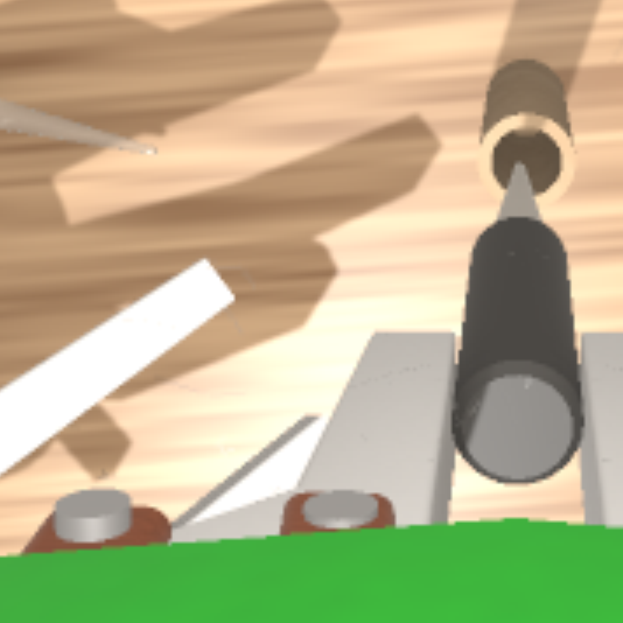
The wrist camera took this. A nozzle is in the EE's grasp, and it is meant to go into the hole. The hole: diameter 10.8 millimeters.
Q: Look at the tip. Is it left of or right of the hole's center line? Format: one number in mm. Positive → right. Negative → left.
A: -1.0

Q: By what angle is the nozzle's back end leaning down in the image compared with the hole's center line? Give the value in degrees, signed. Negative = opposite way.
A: 1

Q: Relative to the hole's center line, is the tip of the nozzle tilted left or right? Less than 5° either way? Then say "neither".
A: neither
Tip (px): (519, 168)
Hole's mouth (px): (526, 162)
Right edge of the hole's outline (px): (562, 162)
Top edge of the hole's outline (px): (526, 127)
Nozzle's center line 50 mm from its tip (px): (518, 260)
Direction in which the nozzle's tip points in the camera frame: [0.00, -0.21, 0.98]
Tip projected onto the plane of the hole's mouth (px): (519, 164)
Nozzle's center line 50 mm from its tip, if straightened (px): (518, 256)
